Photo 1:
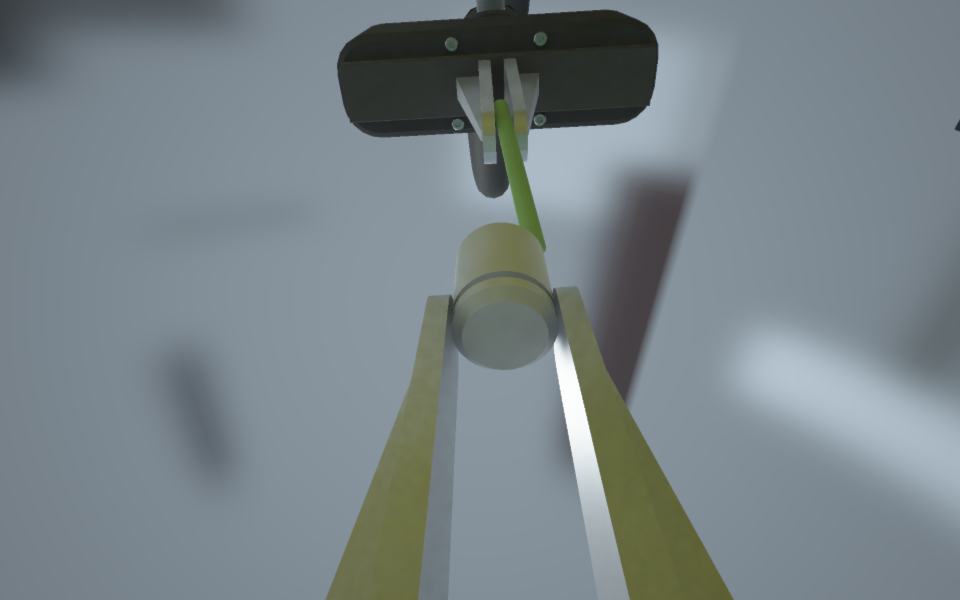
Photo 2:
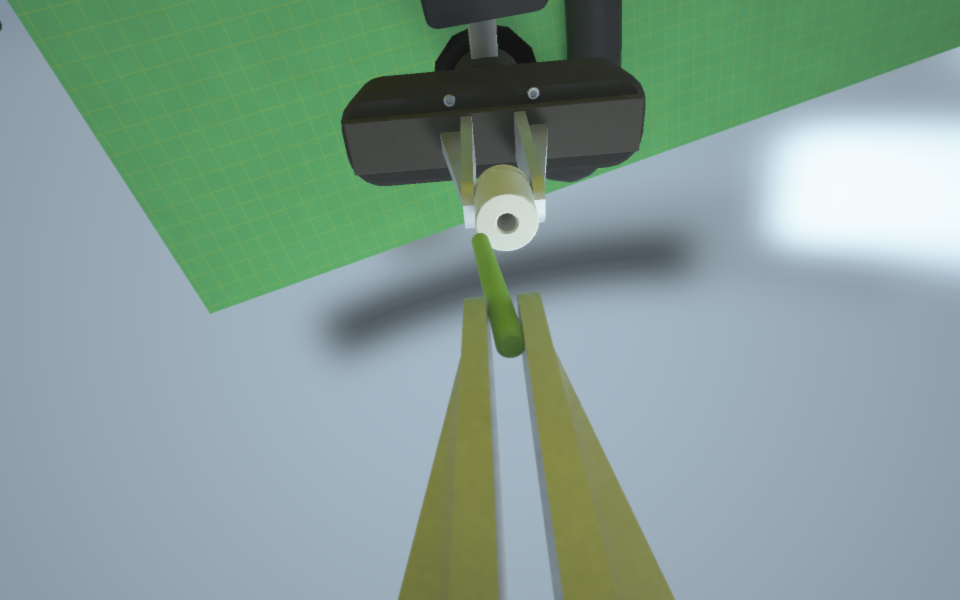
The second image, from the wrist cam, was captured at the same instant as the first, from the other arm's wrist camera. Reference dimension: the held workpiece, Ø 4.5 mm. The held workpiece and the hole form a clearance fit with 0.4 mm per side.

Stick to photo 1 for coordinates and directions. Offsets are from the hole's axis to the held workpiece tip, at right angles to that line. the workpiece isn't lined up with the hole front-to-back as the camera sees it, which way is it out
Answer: back, away from the camera
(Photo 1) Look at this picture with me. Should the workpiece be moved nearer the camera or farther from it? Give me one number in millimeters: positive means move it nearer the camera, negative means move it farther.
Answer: +2.1 mm
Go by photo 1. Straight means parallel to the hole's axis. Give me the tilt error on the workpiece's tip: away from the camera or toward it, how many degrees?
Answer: Away from the camera, 13.4°
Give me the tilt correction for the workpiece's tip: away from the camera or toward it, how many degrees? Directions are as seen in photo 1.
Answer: Toward the camera, 13.4°
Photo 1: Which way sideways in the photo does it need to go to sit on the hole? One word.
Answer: left
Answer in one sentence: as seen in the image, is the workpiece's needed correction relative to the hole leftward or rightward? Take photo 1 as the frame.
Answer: Its needed correction is leftward.
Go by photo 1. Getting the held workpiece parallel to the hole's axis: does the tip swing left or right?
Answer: left
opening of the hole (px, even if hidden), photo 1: x=500, y=261
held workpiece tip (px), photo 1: x=535, y=250
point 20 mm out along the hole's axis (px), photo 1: x=497, y=217
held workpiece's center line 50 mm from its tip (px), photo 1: x=506, y=130
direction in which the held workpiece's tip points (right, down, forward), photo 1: [0.09, 0.73, -0.68]
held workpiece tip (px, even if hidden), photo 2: x=480, y=240
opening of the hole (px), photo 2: x=507, y=223
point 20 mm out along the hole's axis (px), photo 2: x=512, y=259
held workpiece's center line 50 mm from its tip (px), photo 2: x=500, y=310
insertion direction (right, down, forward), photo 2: [-0.02, -0.55, 0.83]
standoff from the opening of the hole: 6.0 mm
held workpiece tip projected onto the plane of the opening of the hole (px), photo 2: x=479, y=230
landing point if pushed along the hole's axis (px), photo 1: x=538, y=265
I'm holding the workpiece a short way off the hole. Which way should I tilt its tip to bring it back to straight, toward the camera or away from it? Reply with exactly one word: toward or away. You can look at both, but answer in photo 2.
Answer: toward
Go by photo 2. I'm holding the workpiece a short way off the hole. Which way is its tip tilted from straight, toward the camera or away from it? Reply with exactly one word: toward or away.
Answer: away
